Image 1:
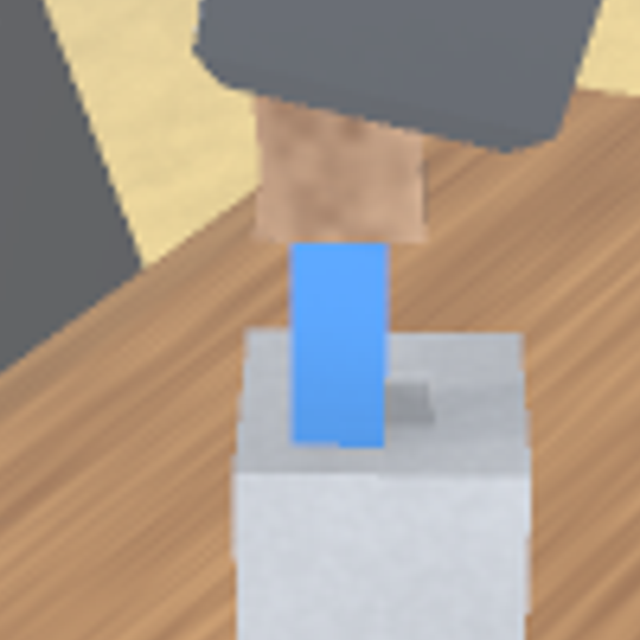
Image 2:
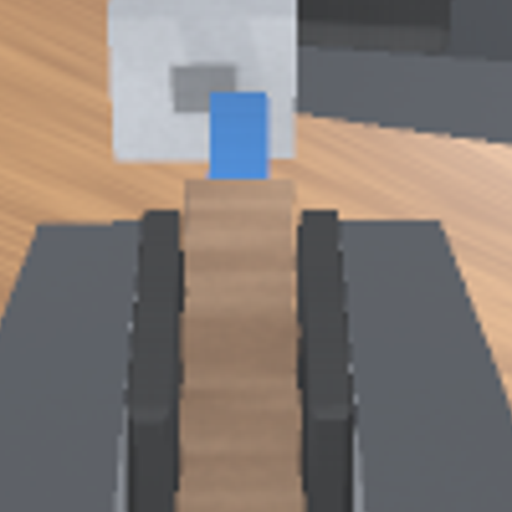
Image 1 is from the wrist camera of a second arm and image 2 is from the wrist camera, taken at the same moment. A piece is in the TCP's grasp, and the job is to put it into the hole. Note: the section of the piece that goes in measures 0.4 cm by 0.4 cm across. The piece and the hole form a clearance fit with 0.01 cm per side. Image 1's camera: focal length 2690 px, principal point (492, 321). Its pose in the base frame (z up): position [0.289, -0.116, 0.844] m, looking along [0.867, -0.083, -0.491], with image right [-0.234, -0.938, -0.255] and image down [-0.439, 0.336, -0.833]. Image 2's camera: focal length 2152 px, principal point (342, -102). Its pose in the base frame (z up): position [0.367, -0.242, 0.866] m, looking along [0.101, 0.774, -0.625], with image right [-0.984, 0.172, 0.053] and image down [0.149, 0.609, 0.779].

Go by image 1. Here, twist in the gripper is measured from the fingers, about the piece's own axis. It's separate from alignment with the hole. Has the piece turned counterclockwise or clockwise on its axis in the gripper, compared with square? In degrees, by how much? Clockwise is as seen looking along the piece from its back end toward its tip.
0.0°

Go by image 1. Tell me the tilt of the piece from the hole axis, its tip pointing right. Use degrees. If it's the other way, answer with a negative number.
-0.5

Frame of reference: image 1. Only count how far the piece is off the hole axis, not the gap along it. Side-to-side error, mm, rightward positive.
-2 mm

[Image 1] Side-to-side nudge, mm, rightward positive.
2 mm

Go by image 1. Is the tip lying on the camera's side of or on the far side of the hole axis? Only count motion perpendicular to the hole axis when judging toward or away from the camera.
camera's side

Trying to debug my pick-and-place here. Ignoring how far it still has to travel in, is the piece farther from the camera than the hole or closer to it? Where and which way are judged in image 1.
Closer

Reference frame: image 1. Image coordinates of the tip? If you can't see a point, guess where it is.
(339, 423)

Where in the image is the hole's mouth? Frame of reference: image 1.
(383, 400)

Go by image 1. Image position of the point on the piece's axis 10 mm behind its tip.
(341, 220)

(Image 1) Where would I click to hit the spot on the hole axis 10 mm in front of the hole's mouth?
(385, 198)

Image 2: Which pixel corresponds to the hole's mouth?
(203, 91)

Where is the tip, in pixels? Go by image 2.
(238, 113)

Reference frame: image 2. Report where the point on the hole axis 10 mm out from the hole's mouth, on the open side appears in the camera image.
(201, 189)

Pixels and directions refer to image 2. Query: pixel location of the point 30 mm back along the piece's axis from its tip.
(240, 448)

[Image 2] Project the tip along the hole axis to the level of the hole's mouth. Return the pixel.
(238, 112)

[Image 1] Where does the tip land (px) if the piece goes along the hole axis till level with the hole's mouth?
(339, 427)
